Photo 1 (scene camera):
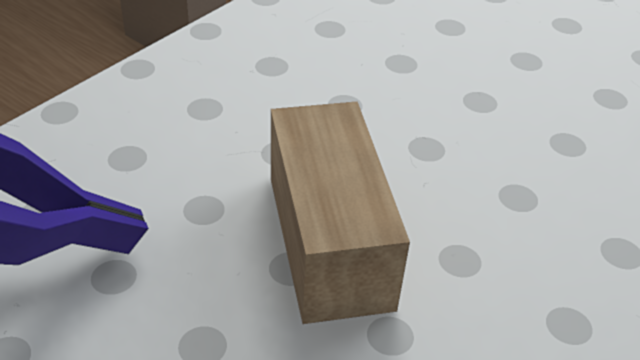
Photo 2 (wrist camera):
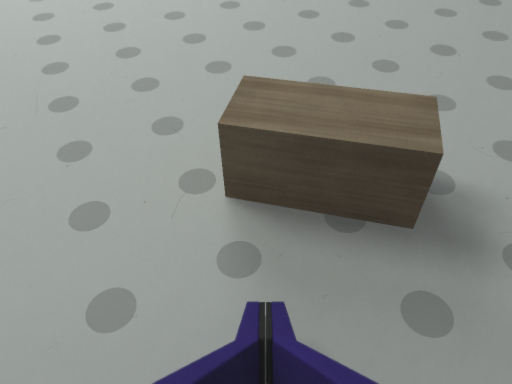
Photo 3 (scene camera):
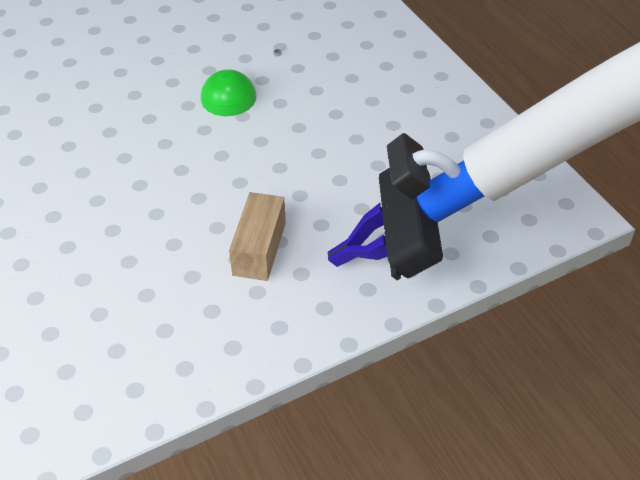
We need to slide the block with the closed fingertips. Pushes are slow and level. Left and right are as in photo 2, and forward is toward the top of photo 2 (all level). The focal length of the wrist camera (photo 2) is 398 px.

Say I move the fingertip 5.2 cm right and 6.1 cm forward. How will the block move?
It slides, and turns counterclockwise by about 20° (seen from above).

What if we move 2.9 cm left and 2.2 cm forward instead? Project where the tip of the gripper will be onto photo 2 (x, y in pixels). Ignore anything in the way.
(185, 267)

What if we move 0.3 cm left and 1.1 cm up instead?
(255, 307)
